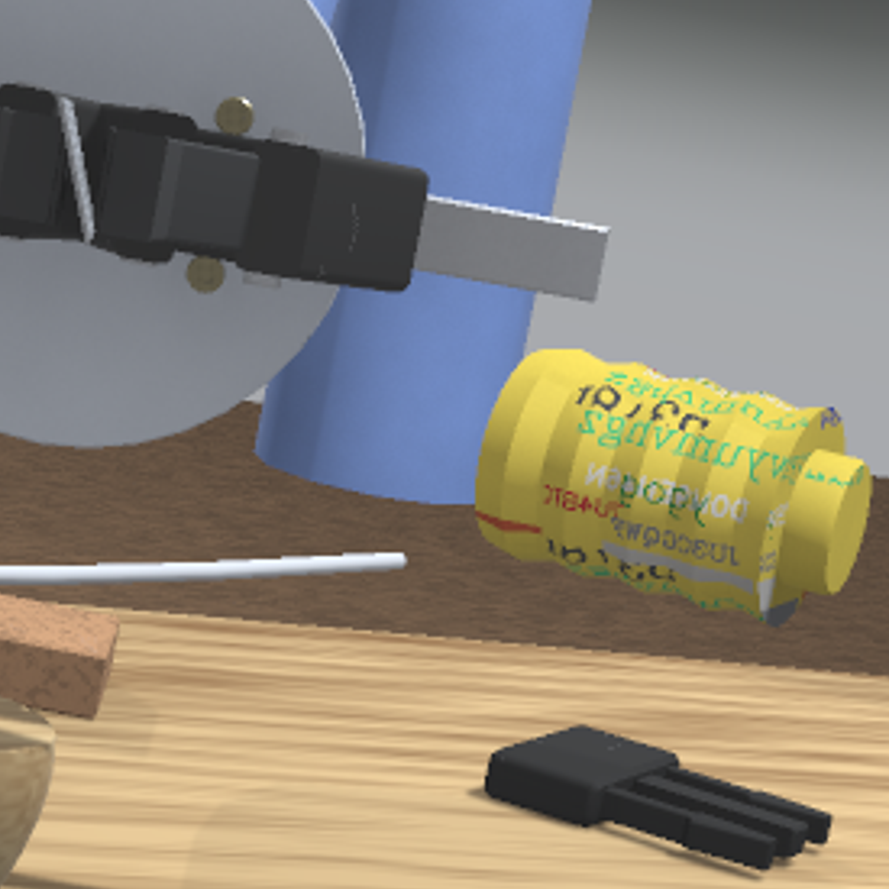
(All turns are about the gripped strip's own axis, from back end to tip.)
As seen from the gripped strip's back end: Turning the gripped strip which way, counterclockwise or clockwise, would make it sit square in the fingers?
counterclockwise
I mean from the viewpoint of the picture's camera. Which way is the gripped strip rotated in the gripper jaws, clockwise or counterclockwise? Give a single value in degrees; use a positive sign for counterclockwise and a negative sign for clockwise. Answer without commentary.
21
